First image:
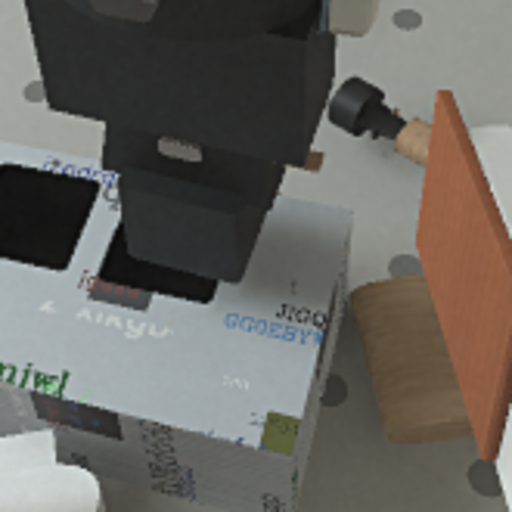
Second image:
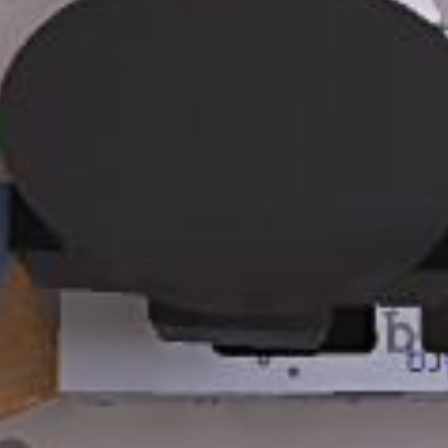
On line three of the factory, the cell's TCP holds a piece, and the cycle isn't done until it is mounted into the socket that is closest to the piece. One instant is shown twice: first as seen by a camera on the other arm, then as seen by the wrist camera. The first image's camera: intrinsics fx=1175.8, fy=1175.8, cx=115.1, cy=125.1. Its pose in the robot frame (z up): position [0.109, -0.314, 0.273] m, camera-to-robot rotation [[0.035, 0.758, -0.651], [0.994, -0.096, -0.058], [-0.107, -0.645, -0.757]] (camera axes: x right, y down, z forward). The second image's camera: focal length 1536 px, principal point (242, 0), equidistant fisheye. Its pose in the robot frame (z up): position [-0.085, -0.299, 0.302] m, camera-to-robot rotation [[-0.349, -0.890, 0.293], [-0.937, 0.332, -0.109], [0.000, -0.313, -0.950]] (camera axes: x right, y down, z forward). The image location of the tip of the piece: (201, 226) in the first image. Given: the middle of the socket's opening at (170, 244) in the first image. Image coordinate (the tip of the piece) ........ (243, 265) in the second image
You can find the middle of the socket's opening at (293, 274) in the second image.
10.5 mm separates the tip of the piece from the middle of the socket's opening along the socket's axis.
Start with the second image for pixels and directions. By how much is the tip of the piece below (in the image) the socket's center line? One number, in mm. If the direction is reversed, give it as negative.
-0.1
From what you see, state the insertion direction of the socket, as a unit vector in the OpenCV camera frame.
[0.00, 0.31, 0.95]
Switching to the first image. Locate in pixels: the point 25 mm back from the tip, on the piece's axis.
(196, 159)
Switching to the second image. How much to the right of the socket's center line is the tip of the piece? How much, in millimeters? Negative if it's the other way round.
-8.5
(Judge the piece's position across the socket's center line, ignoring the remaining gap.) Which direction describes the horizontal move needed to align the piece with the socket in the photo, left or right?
Right
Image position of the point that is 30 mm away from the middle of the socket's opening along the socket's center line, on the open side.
(299, 247)
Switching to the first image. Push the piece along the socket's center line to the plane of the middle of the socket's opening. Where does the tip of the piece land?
(204, 251)
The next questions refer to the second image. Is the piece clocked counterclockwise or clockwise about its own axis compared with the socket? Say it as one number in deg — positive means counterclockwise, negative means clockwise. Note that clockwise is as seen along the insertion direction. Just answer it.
-3
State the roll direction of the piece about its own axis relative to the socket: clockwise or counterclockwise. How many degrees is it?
Clockwise, 3°
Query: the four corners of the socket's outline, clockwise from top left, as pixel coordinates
(211, 194), (373, 193), (376, 355), (210, 356)
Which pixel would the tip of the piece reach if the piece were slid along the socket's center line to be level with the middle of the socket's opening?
(243, 274)
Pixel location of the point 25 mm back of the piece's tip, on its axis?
(243, 241)
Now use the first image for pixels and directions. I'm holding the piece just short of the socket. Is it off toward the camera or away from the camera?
It's off toward the camera.
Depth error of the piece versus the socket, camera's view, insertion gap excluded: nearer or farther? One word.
nearer
